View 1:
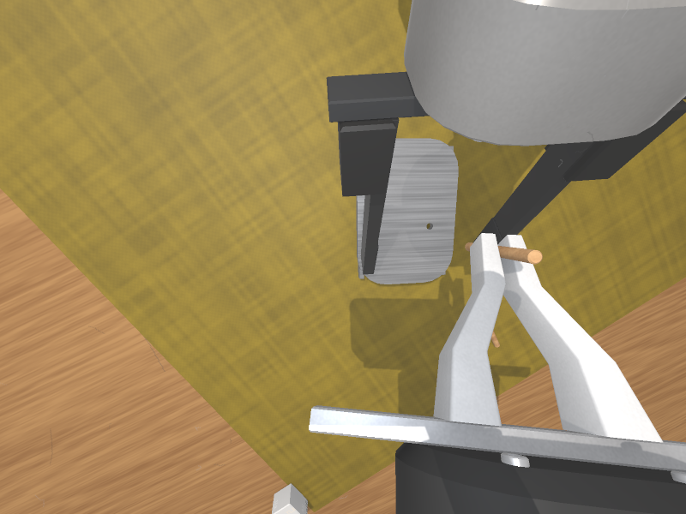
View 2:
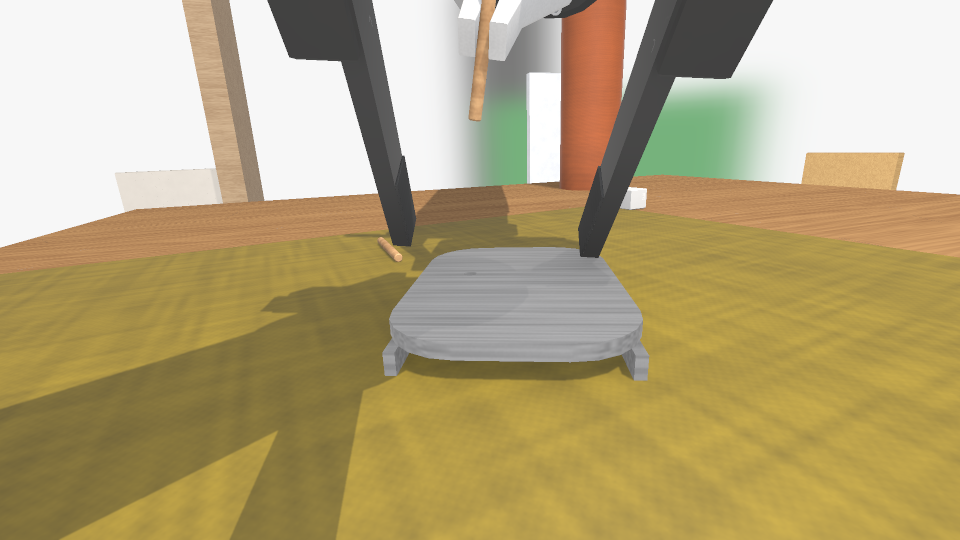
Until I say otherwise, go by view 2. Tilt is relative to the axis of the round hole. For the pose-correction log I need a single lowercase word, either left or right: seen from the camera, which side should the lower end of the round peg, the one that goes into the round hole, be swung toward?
right
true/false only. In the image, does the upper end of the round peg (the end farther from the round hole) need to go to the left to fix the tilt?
true
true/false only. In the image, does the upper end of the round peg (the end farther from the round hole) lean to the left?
false
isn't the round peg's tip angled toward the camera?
no
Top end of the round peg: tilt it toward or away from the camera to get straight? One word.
away
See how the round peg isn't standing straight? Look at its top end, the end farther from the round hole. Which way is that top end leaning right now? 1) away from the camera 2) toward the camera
2
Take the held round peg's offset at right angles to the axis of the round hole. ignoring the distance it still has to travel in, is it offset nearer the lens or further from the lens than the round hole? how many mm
further from the lens, 4.8 mm
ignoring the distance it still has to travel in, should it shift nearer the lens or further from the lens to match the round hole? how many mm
nearer the lens, 4.8 mm
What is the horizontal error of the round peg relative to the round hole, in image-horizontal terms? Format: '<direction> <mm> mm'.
right 3.5 mm
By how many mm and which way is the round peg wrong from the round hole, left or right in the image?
3.5 mm right
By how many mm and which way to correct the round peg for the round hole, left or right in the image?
3.5 mm left
